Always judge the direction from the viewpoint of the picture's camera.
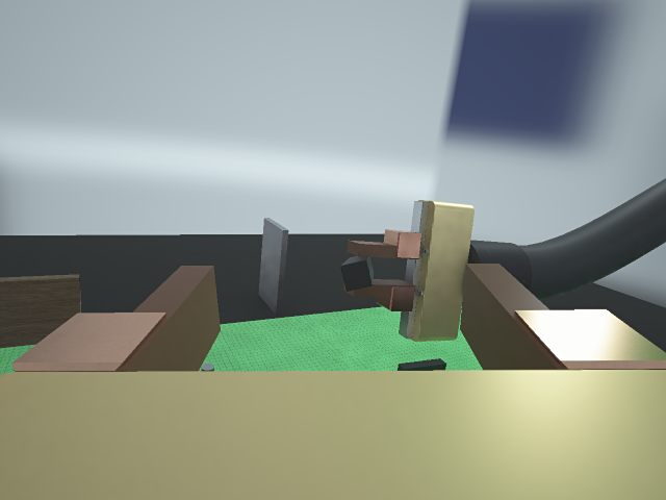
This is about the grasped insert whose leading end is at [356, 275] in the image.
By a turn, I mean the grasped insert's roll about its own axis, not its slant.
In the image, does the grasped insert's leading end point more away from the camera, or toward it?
Toward
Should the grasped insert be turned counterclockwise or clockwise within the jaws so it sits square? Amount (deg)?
20° clockwise
